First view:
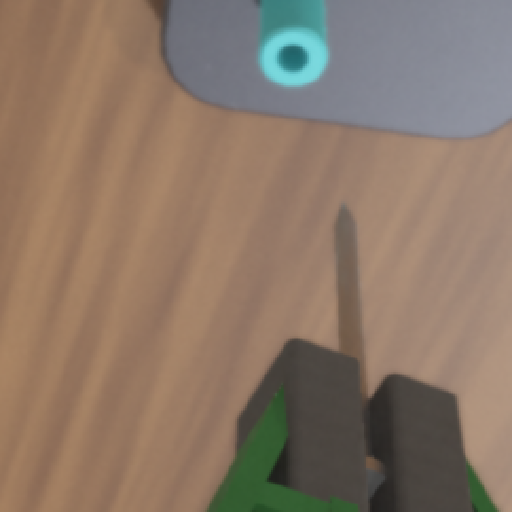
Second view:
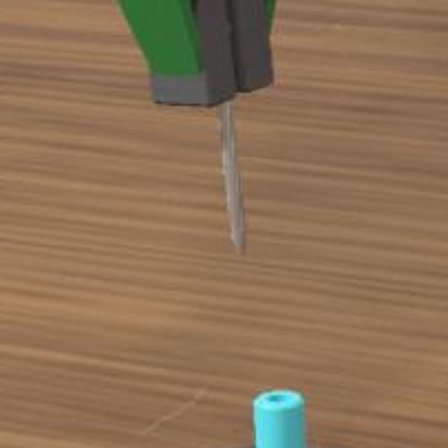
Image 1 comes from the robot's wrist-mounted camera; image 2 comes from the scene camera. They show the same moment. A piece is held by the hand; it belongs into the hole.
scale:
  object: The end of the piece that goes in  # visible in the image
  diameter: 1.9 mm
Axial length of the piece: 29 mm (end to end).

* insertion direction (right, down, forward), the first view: [0.10, -0.50, 0.86]
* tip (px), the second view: (242,259)
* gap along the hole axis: 19 mm
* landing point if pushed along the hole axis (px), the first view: (336,83)

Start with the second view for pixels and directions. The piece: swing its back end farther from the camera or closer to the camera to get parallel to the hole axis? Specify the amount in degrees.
closer, 1 deg
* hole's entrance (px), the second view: (278,398)
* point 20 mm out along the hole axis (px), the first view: (293,180)

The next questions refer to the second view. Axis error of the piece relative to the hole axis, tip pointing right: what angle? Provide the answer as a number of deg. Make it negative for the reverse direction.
3

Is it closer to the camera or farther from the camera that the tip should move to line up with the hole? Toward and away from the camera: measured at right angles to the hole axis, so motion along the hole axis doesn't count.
farther
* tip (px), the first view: (343,203)
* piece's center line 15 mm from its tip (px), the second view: (228,141)

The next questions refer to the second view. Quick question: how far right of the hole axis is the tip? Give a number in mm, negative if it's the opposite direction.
-4
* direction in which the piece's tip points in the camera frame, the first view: [0.10, -0.55, 0.83]
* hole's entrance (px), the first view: (292,58)
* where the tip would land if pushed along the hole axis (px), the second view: (250,408)

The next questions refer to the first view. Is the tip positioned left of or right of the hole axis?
right

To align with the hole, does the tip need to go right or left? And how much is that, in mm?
left, 4 mm
